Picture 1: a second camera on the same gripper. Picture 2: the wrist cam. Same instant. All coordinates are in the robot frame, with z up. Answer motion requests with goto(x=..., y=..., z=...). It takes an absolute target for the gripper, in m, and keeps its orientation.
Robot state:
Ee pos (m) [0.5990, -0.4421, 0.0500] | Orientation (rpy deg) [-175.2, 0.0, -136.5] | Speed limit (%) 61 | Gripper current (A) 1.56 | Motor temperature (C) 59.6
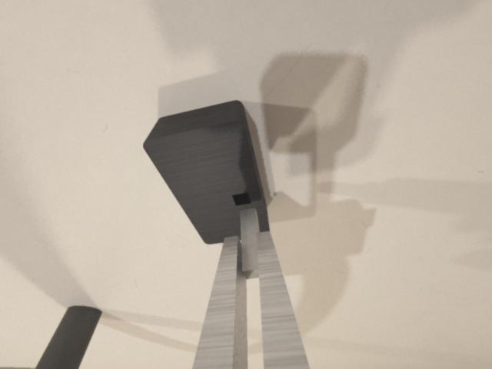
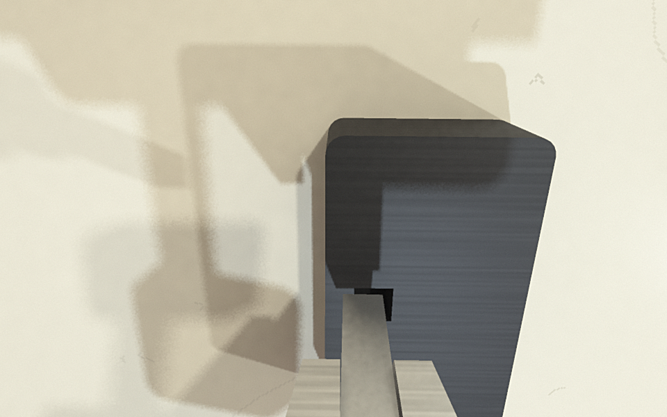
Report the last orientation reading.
[-175.2, 0.0, -136.5]
